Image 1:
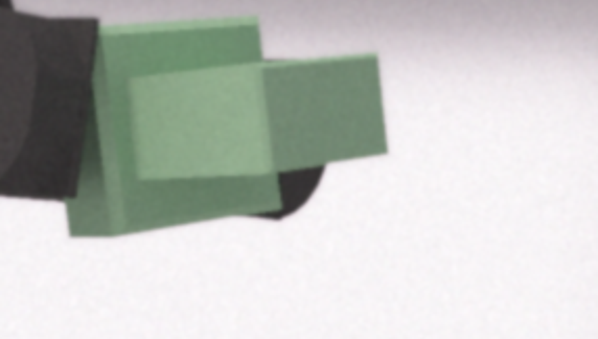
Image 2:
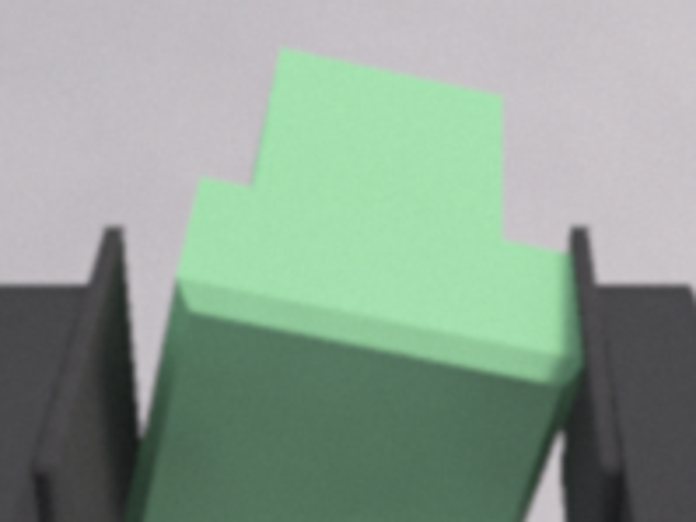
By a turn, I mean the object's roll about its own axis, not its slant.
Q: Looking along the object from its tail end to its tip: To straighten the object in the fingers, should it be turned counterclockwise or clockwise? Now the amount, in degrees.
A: 13.3° counterclockwise

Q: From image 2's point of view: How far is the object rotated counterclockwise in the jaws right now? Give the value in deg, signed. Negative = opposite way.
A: -13.3
